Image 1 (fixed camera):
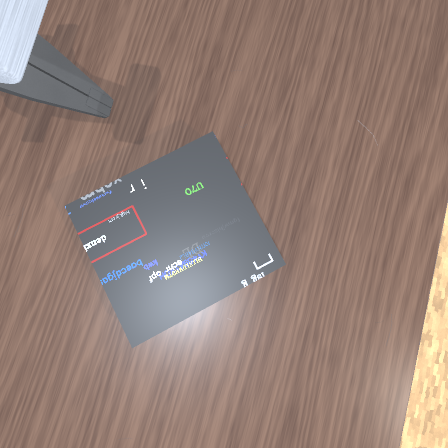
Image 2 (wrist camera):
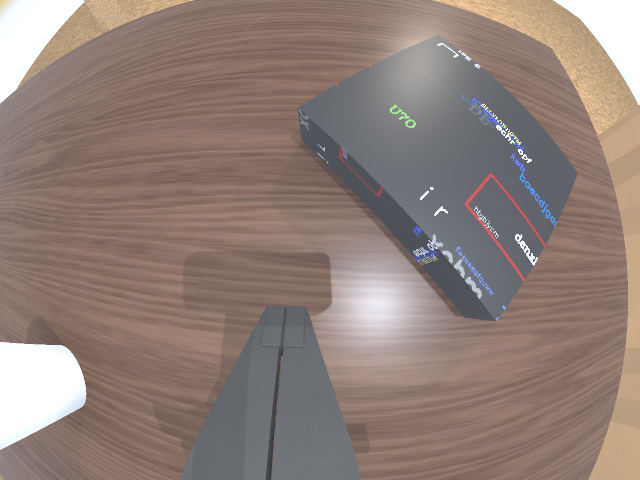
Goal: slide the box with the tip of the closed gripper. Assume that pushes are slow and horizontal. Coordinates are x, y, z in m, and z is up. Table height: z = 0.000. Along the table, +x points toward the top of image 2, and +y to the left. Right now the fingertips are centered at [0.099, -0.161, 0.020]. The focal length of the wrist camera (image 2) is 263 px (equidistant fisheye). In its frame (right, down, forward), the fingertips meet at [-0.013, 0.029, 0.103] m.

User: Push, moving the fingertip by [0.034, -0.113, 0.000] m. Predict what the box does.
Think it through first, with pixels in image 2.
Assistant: The push goes from [286, 312] to [514, 232].
In image 2, it goes mostly right.
The center of mass is at [462, 149]. Projected to the push's height, it's at [467, 144].
The push's line passes below the center of mass.
Pushing right, below the center of mass, turns it counterclockwise.
Answer: It slides, and turns counterclockwise by about 30° (seen from above).

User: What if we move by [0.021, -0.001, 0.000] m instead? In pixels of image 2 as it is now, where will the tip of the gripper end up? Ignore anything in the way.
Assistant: [289, 259]

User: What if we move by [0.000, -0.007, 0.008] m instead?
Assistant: [303, 313]

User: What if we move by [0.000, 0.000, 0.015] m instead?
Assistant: [281, 315]

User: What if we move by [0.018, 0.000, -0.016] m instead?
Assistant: [291, 271]
